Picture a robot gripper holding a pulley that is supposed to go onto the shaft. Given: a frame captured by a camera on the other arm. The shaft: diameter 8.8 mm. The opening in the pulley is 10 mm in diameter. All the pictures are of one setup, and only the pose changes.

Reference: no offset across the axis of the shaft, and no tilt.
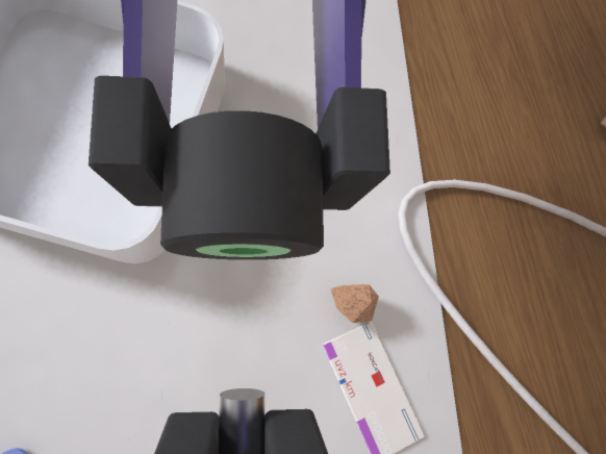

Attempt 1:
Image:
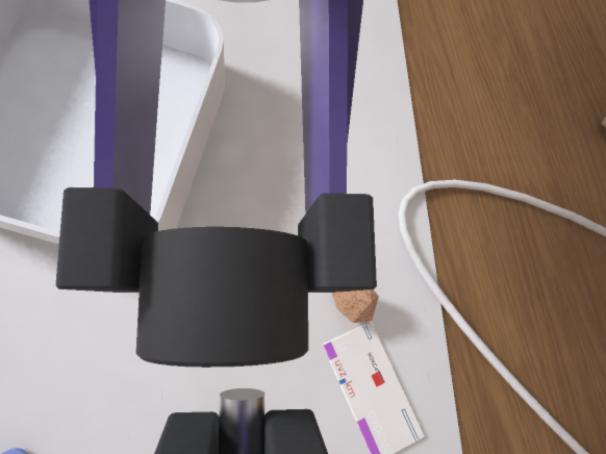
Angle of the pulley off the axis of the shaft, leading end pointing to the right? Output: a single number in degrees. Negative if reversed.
0.0
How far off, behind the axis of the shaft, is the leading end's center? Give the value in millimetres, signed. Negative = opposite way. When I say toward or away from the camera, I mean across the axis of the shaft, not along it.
-0.3
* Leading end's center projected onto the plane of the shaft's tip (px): [224, 394]
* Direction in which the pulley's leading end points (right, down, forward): [0.00, 0.99, -0.15]

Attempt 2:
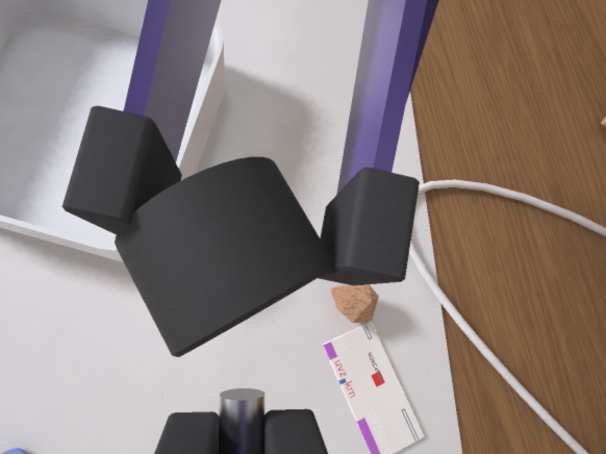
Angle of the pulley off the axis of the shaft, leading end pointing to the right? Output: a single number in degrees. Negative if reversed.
+29.5
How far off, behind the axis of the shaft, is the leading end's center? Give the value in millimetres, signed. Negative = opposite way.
-7.1
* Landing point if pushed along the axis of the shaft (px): [257, 404]
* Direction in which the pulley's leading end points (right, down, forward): [0.49, 0.86, -0.12]

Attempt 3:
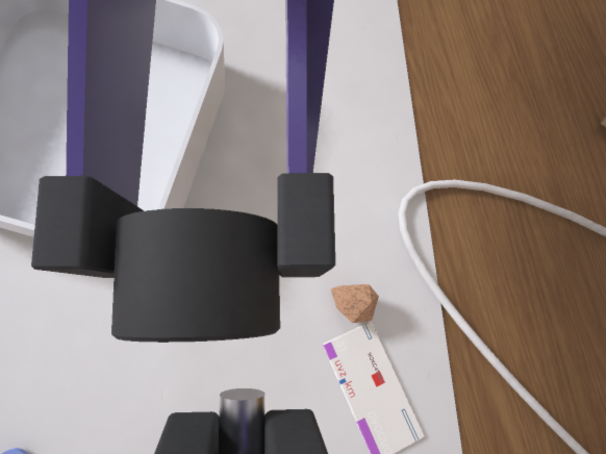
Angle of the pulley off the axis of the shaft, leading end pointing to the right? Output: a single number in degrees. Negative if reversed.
+0.9
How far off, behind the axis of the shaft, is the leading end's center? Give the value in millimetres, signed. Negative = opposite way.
+2.5
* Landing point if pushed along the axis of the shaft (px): [198, 392]
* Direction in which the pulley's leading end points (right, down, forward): [0.02, 0.99, -0.15]

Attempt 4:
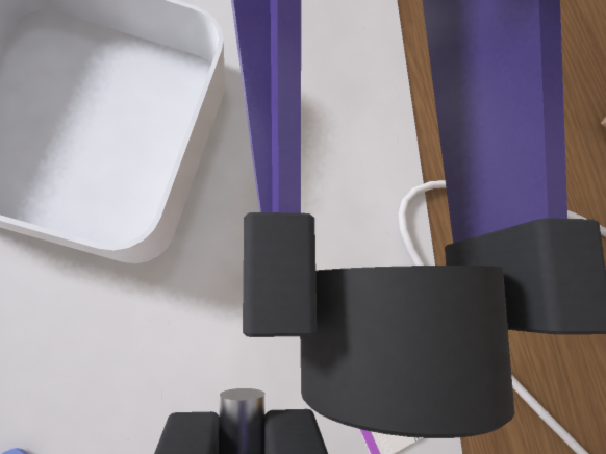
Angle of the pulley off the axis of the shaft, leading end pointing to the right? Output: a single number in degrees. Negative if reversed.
+0.3
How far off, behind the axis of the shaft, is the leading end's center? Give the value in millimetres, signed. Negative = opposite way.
-6.1
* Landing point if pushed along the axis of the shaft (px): [398, 407]
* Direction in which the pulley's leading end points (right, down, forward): [0.01, 0.99, -0.11]

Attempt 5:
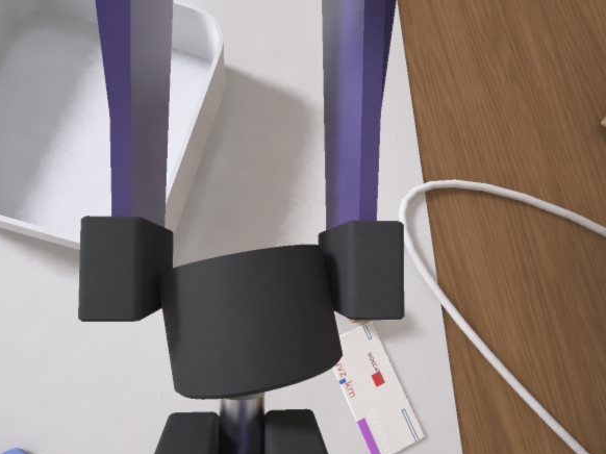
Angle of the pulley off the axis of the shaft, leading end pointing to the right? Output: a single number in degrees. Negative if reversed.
+10.7
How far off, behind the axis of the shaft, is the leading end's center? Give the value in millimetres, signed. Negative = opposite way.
-0.3
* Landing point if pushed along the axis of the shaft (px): [260, 393]
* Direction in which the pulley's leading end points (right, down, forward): [0.19, 0.98, -0.12]

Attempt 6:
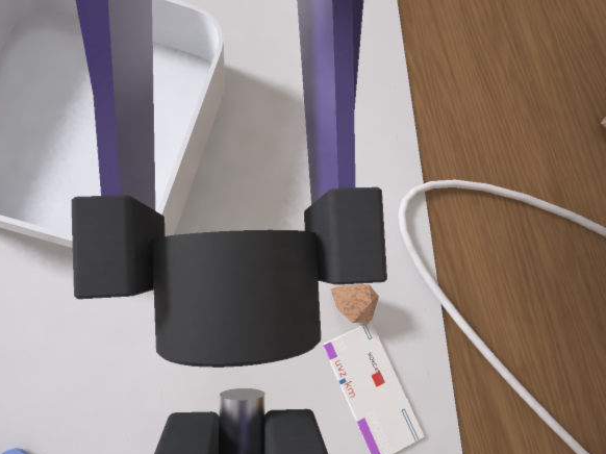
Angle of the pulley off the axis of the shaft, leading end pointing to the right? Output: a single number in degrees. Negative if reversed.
+3.2
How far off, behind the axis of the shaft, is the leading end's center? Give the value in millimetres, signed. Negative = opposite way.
+2.0
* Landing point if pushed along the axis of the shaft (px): [240, 391]
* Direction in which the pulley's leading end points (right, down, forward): [0.05, 1.00, -0.03]
